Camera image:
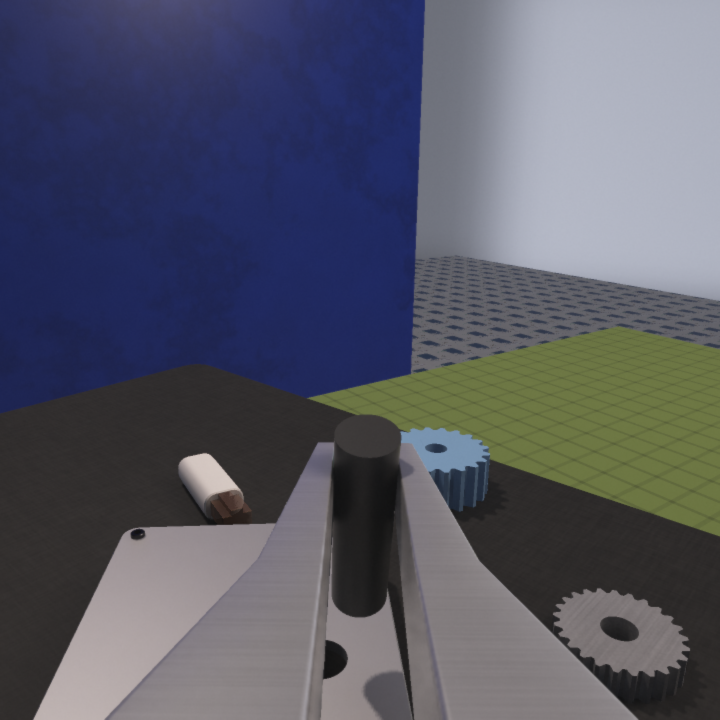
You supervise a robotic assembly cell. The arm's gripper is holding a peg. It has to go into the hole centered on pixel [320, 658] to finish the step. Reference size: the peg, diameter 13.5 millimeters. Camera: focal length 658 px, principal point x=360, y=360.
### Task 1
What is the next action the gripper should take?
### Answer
Tilt the peg's tail end 17° away from the camera, pivoting on its lower end. Move the peg 10 mm left and 1 mm away from the camera. Then push it straight in.

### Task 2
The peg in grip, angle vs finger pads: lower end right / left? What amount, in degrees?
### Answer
1° left
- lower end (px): x=359, y=593
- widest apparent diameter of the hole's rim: 55 px
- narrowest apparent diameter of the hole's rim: 40 px
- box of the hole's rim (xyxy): [292, 639, 347, 679]
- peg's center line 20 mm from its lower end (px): x=362, y=536
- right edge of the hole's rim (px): x=347, y=658
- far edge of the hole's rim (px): x=321, y=639
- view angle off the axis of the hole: 49°
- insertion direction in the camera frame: [-0.01, 0.96, 0.29]
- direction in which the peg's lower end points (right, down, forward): [-0.04, 0.83, 0.55]
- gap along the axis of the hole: 20 mm
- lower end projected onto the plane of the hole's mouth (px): x=358, y=660
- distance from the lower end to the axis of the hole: 10 mm
